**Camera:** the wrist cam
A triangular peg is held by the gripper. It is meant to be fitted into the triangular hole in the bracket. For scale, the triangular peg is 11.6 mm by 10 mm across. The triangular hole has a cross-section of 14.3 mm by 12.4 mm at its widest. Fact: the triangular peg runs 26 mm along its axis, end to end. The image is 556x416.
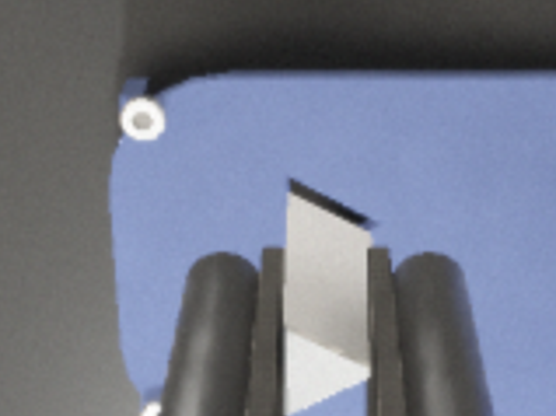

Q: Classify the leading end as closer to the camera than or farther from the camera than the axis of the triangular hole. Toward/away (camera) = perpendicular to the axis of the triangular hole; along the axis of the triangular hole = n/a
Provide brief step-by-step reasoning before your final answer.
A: Leading end at (316, 232), triangular hole at (318, 223)
Gap along the axis ≈ 17.4 mm
Pushed straight in, it lands at (317, 163)
Its miss has a component of 59.8 px closer to the camera
Scale that way ≈ 6.35 px/mm
Offset = 59.8 / 6.35 = 9.4 mm
Final answer: closer
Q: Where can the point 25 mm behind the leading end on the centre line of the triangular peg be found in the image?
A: (316, 366)
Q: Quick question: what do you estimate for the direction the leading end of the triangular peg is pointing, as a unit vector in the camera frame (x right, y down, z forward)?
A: [-0.01, -0.33, 0.94]
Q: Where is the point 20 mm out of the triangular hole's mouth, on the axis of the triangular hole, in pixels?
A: (317, 310)
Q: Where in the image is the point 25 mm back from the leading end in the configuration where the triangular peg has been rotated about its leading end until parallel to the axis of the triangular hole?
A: (314, 366)
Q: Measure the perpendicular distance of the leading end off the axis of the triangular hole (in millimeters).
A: 9.4 mm
